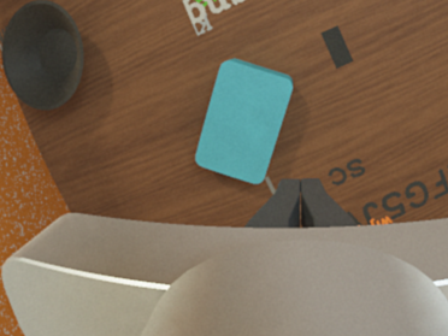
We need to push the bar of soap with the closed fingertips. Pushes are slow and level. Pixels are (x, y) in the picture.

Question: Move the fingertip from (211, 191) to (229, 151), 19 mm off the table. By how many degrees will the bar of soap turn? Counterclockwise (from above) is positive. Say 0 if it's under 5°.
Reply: 0
